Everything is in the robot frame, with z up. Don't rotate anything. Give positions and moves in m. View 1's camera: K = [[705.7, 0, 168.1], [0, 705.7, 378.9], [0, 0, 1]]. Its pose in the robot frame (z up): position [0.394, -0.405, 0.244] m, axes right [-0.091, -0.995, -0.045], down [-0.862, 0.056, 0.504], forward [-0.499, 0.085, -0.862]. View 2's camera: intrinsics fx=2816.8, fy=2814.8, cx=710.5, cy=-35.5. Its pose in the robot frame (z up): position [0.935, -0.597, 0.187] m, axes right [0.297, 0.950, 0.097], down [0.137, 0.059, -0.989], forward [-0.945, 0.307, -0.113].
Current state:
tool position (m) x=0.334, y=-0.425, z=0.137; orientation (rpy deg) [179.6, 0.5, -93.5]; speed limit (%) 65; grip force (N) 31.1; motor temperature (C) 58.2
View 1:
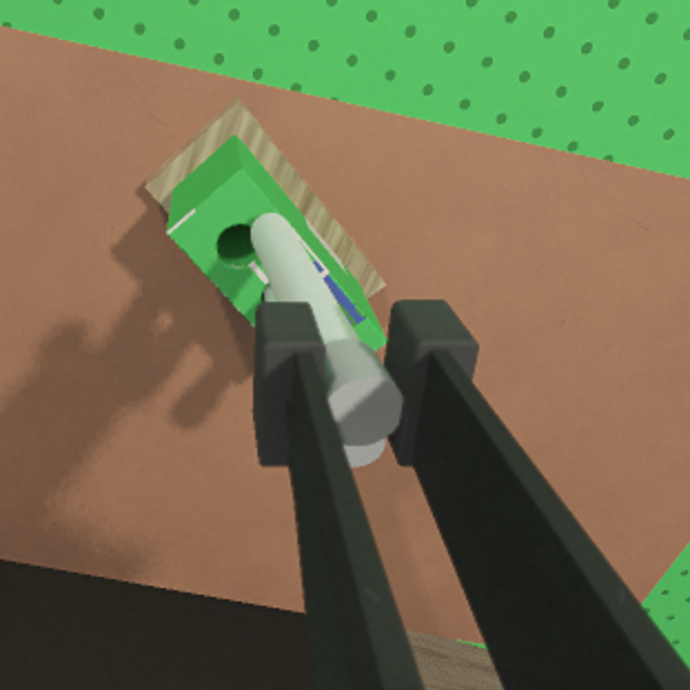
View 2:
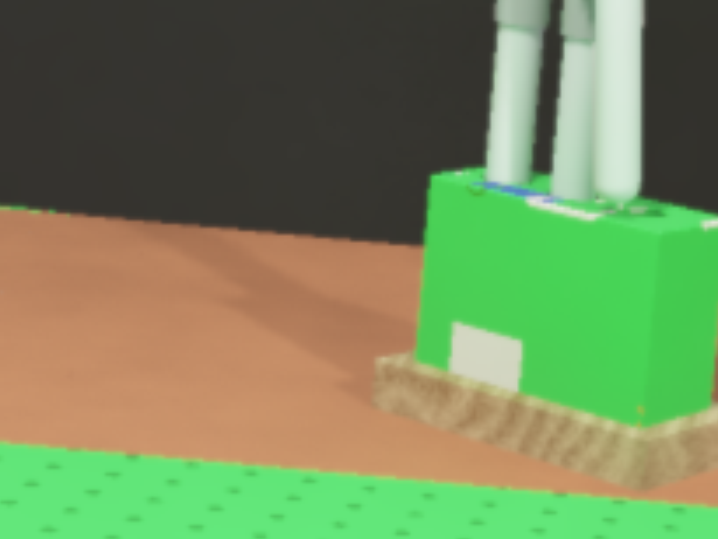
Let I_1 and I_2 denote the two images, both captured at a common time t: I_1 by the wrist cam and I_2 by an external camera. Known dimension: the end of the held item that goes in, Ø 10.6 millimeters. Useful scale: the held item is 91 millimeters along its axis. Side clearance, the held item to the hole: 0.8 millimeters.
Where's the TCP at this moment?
x=0.334, y=-0.425, z=0.137
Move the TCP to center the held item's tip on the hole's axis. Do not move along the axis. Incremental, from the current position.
x=-0.006, y=0.008, z=0.000
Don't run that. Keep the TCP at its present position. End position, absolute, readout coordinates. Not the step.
x=0.334, y=-0.425, z=0.137
